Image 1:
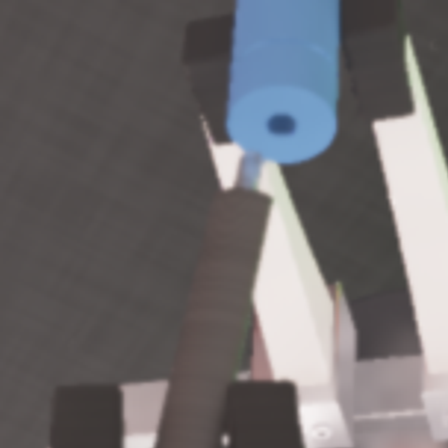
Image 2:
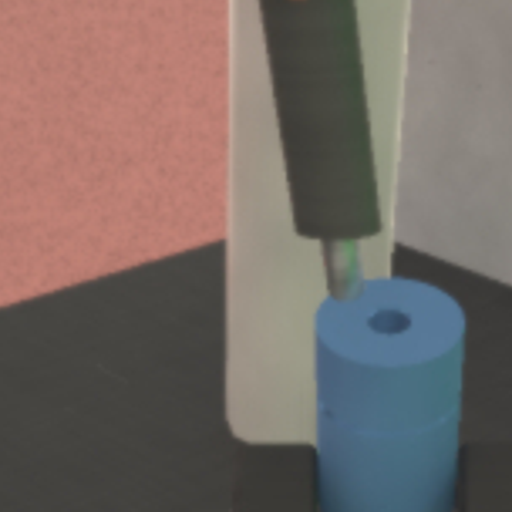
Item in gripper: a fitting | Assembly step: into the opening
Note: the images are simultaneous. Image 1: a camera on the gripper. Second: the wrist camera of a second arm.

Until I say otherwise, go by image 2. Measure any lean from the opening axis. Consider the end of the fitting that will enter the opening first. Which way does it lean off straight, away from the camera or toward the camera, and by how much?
Toward the camera, 2°
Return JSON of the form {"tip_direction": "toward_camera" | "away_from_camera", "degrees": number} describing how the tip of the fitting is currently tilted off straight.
{"tip_direction": "toward_camera", "degrees": 2}
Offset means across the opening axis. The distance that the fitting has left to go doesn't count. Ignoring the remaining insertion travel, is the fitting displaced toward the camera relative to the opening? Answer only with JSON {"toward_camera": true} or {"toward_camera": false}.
{"toward_camera": true}
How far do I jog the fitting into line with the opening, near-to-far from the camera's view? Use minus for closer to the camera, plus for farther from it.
+1.1 mm
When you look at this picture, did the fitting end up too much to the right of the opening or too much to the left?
left
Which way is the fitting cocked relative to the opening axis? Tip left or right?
right
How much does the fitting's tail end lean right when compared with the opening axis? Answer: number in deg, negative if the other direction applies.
-6
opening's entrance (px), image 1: (281, 125)
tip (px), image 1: (252, 158)
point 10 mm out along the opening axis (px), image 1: (278, 183)
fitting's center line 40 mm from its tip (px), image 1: (195, 410)
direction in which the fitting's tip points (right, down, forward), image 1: [0.20, -0.84, 0.50]
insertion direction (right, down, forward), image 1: [0.09, -0.86, 0.51]
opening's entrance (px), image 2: (389, 320)
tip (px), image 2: (347, 292)
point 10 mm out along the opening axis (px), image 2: (390, 231)
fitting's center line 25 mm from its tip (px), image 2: (312, 39)
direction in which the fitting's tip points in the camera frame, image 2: [0.11, 0.75, 0.65]
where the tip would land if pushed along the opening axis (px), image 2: (347, 327)
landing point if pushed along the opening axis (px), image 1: (253, 136)
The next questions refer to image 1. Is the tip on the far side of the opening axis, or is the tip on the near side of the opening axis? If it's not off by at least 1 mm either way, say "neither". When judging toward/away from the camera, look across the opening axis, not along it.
far side
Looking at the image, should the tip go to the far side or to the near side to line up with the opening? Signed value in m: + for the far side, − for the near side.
-0.0022
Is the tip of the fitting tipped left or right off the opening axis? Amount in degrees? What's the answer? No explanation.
right, 7°
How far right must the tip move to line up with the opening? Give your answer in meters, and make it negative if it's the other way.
0.0036
